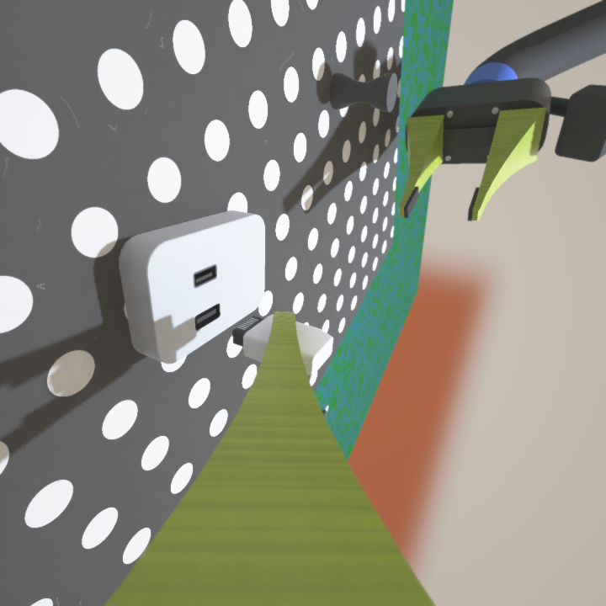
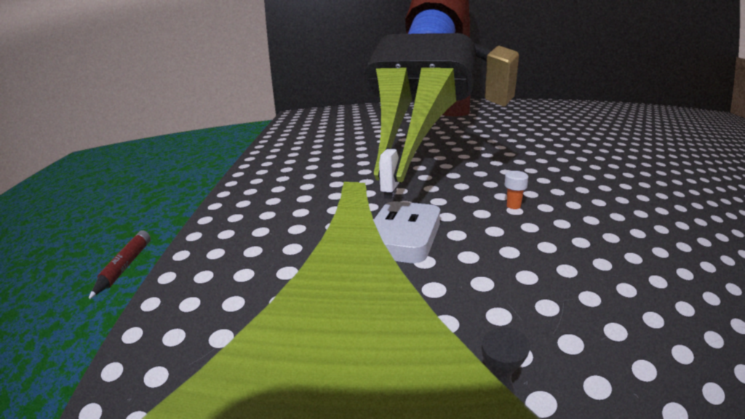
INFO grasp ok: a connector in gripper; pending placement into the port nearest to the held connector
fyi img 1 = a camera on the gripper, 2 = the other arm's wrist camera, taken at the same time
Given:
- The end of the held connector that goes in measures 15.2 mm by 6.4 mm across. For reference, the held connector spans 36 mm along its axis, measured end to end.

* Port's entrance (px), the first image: (208, 316)
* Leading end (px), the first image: (243, 329)
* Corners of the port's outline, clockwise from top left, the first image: (194, 316), (219, 302), (220, 316), (195, 331)
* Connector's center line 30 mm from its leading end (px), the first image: (309, 350)
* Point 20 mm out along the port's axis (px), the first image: (246, 329)
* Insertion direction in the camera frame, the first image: [-0.88, -0.25, 0.40]
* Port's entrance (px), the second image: (391, 215)
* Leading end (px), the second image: (390, 195)
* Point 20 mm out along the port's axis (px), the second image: (390, 193)
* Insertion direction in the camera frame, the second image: [0.06, 0.90, 0.42]
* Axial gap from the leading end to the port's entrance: 18.5 mm
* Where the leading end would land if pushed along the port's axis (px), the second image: (391, 215)
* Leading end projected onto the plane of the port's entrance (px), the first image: (208, 317)
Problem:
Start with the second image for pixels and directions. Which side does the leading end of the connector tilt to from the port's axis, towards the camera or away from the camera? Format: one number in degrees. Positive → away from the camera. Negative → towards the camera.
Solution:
0.0
